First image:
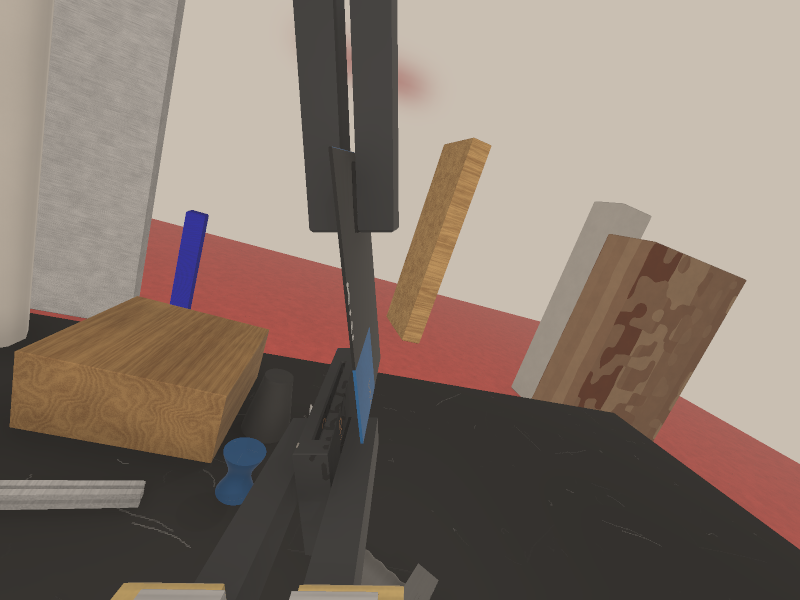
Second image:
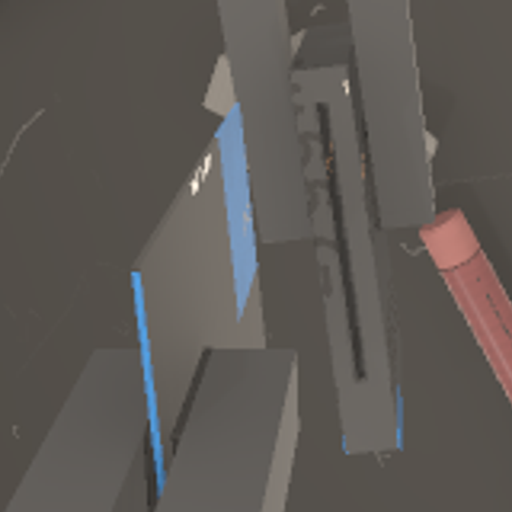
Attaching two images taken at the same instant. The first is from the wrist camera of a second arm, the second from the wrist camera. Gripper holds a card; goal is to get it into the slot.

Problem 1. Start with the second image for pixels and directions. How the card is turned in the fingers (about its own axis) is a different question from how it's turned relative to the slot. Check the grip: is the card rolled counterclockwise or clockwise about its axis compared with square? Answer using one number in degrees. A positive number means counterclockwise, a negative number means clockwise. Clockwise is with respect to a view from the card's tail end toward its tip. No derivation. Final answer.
+4.6
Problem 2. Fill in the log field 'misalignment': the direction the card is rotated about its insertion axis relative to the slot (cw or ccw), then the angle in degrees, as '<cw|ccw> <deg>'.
cw 2.3
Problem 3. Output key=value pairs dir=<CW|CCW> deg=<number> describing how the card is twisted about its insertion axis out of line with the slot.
dir=CW deg=2.3
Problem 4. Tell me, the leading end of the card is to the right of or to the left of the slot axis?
Left
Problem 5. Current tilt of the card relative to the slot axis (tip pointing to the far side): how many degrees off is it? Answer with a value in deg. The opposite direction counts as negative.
+3.5
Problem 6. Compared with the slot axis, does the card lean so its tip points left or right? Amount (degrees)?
Left, 0.3°
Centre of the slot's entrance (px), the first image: (332,393)
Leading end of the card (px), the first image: (372,393)
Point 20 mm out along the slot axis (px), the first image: (328,346)
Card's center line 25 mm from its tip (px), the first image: (367,334)
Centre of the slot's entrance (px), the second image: (341,245)
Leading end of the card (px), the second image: (252,244)
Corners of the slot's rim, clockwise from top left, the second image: (316,110), (325,109), (364,374), (356,375)
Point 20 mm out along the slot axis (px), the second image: (334,291)
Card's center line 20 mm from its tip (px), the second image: (238,283)
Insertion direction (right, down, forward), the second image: [0.01, -0.18, 0.98]
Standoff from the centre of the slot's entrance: 1.7 mm
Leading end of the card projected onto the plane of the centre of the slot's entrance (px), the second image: (253,240)
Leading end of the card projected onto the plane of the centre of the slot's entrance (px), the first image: (372,396)
